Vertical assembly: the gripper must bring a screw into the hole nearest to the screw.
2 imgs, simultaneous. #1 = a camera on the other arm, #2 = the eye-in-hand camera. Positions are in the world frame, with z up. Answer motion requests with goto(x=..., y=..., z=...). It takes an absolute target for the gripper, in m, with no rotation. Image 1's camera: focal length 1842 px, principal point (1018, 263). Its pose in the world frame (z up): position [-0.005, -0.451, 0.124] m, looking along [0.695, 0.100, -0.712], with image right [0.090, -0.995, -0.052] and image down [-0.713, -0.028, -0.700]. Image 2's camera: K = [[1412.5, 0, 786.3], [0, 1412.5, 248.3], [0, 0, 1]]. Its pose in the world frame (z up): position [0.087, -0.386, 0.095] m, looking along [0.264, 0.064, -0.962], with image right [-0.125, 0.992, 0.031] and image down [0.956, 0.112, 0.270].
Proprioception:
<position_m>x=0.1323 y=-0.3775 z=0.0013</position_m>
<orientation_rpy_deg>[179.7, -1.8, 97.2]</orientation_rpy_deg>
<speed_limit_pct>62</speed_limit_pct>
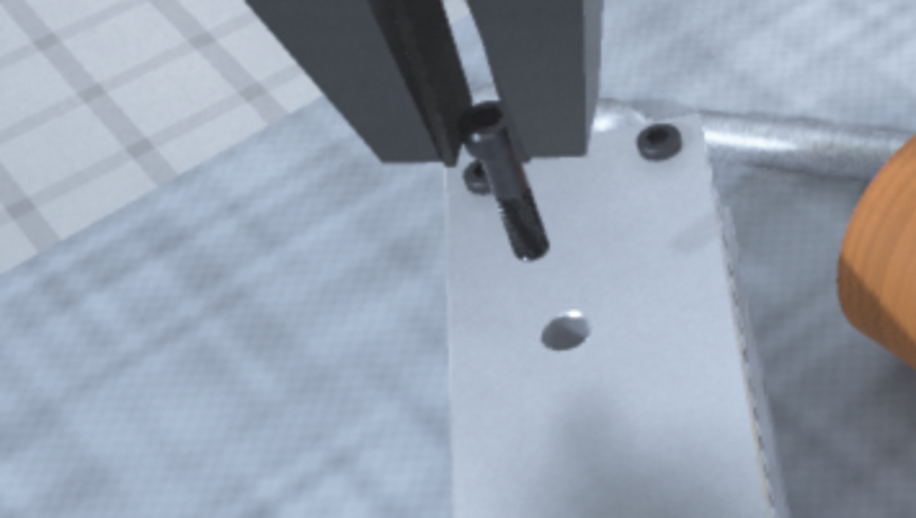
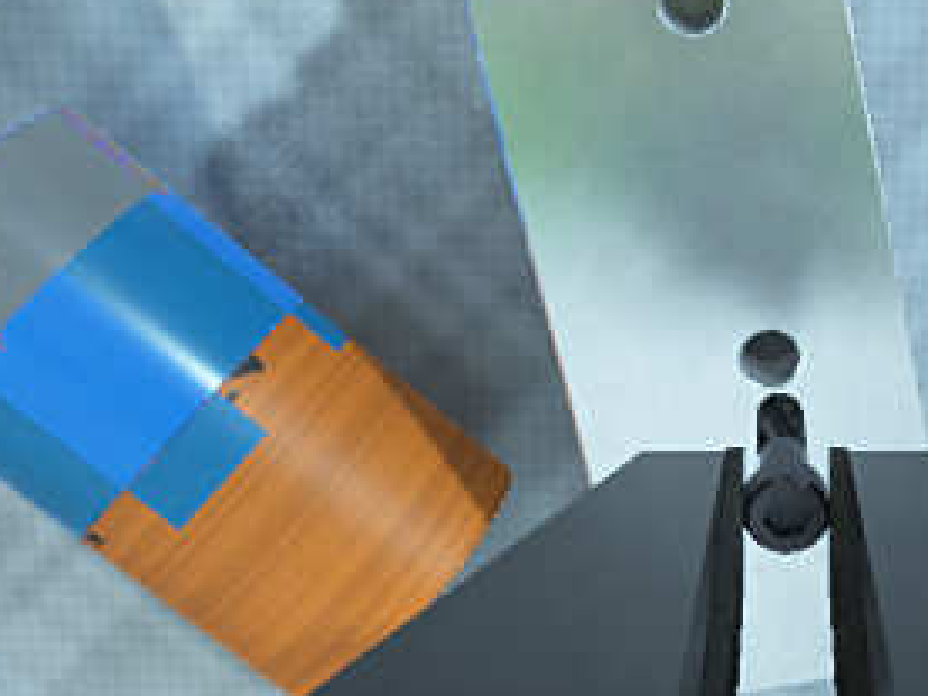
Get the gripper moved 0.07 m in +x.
goto(x=0.2023, y=-0.3775, z=0.0013)

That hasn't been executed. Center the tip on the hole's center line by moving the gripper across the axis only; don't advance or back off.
goto(x=0.1325, y=-0.3780, z=0.0013)
